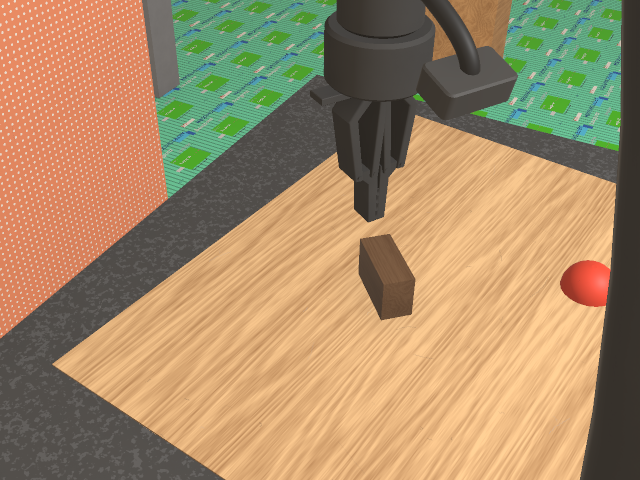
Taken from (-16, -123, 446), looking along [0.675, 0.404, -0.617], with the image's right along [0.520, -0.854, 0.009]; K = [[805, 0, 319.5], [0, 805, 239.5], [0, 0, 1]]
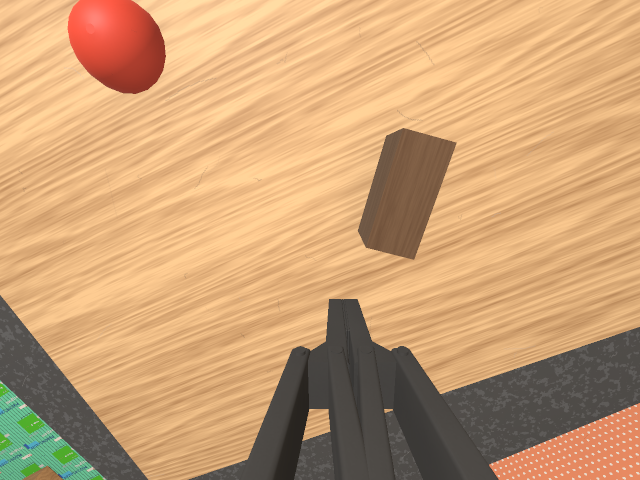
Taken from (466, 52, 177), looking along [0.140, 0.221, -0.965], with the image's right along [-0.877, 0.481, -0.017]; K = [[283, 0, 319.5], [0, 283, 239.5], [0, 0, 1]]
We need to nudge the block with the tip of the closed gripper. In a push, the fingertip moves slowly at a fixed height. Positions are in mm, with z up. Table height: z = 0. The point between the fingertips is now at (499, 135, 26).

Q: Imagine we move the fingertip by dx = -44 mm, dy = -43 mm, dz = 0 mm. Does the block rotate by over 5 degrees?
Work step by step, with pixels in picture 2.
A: The push goes from (343, 316) to (378, 220).
In picture 2, it goes mostly up.
The center of mass is at (399, 193).
The push's line passes left of the center of mass.
Pushing up, left of the center of mass, turns it clockwise.
Answer: Yes.

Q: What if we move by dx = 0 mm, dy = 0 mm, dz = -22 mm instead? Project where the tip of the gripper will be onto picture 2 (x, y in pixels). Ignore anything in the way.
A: (341, 299)

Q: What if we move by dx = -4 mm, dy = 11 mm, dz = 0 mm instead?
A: (358, 327)
